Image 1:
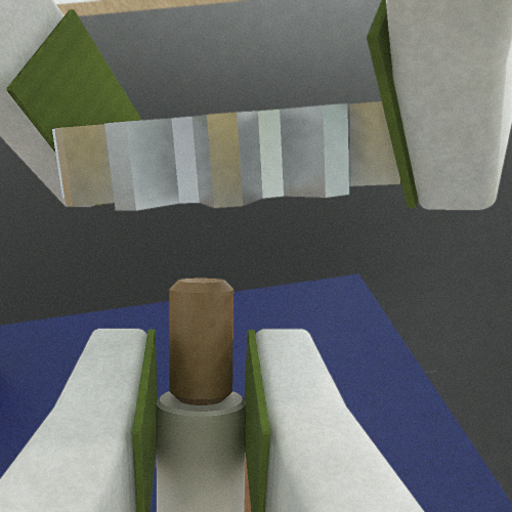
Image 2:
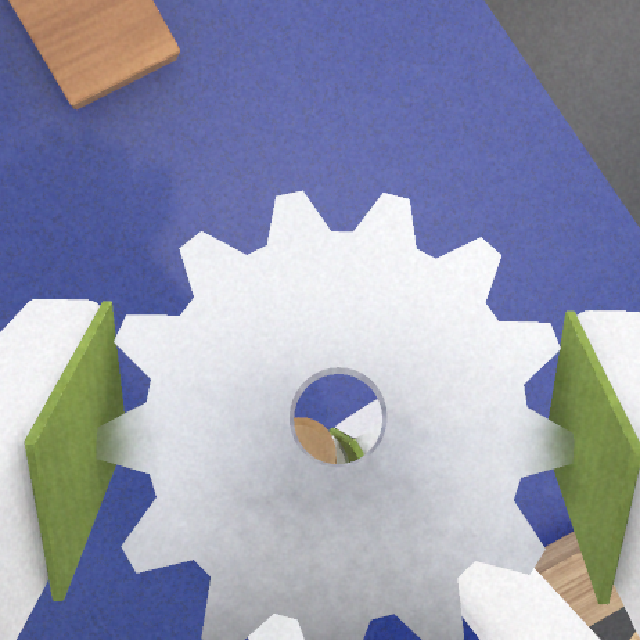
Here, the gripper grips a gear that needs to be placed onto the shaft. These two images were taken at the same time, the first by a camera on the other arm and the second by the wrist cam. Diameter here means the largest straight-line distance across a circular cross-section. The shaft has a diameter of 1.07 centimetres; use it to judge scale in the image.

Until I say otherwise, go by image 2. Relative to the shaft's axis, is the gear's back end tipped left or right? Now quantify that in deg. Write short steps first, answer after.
Leading end at (338,418)
10 mm back along its center line: (338,416)
If it were straight, that would be at (337,401)
The difference has a component of 0.8 px right
At about 8.6 px/mm, that's 0.8 / 8.6 = 0.1 mm
Its back end leans asin(0.1 / 10) = 1° that way, so its leading end points left
Final answer: right, 1°
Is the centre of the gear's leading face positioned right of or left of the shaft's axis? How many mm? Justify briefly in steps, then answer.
Leading end at (338,418), shaft at (299,452)
Gap along the axis ≈ 15.9 mm
Pushed straight on, it lands at (338,440)
Its miss has a component of 39.2 px right
Scale that way ≈ 6.89 px/mm
Offset = 39.2 / 6.89 = 5.7 mm
Final answer: right, 5.7 mm
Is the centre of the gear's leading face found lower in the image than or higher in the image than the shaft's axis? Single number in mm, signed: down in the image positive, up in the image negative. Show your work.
Leading end at (338,418), shaft at (299,452)
Gap along the axis ≈ 15.9 mm
Pushed straight on, it lands at (338,440)
Its miss has a component of 11.7 px up in the image
Scale that way ≈ 7.0 px/mm
Offset = 11.7 / 7.0 = 1.7 mm
Final answer: -1.7
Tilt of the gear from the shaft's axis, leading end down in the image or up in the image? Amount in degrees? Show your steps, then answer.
Leading end at (338,418)
10 mm back along its center line: (338,416)
If it were straight, that would be at (337,401)
The difference has a component of 15.2 px down in the image
At about 8.59 px/mm, that's 15.2 / 8.59 = 1.8 mm
Its back end leans asin(1.8 / 10) = 10° that way, so its leading end points up in the image
Final answer: up, 10°
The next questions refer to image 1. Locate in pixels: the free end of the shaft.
(201,280)
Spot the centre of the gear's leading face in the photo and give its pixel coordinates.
(237,182)
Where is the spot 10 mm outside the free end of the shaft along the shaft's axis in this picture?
(201,219)
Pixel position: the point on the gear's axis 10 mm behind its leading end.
(233,117)
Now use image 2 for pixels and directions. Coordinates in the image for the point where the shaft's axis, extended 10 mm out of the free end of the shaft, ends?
(295,439)
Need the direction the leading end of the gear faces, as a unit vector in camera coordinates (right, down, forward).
[-0.05, 0.23, 0.97]
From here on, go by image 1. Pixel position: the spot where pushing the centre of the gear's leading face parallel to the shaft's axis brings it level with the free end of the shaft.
(236,281)
